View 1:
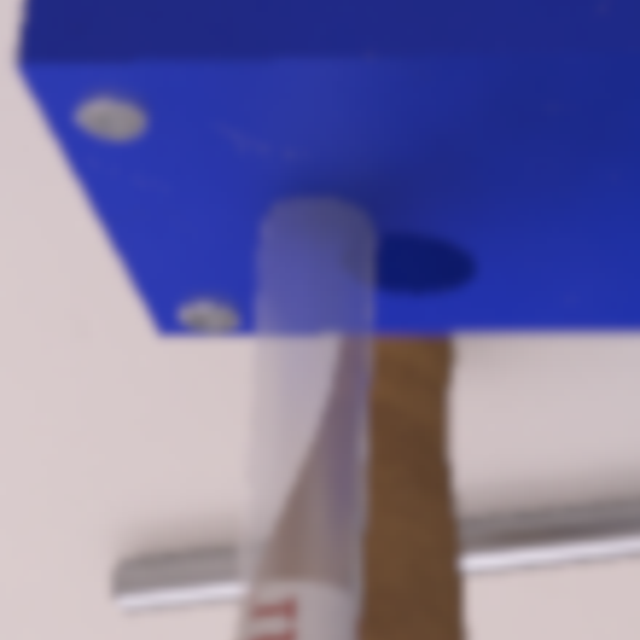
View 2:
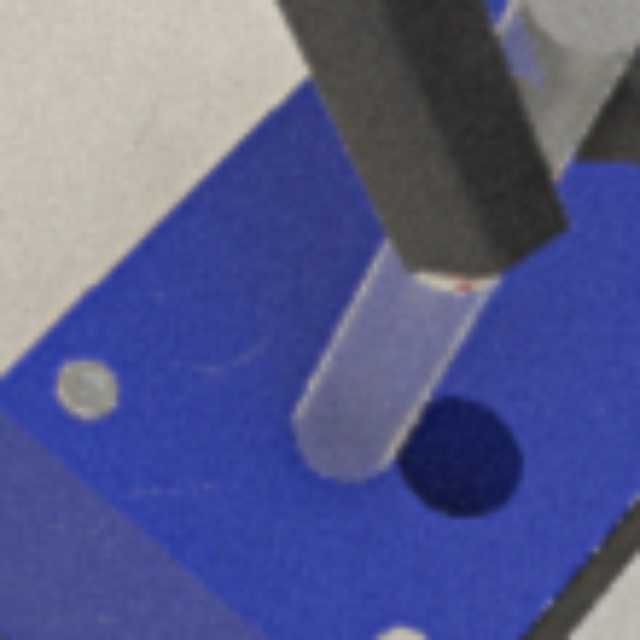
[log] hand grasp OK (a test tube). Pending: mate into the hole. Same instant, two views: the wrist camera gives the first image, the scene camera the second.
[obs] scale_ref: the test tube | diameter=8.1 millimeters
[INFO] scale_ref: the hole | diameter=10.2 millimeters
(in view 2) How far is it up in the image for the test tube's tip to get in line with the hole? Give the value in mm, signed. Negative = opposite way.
-0.4

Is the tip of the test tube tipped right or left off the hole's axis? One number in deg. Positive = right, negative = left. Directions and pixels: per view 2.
-0.2

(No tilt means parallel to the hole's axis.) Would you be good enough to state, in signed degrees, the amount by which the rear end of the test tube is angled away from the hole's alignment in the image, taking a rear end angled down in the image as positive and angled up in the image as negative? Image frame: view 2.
-2.7°
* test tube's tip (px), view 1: (318, 221)
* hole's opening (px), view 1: (408, 264)
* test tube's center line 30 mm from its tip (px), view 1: (298, 610)
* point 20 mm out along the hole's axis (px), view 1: (390, 515)
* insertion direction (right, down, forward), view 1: [0.06, -0.92, 0.38]
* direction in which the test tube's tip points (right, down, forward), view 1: [0.03, -0.91, 0.41]
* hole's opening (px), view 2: (459, 457)
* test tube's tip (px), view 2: (342, 437)
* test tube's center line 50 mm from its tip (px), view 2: (542, 79)
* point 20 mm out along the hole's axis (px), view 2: (537, 342)
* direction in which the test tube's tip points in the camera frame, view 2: [-0.26, 0.53, 0.81]
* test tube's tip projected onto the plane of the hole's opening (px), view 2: (341, 439)
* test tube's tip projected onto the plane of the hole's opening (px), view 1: (318, 217)
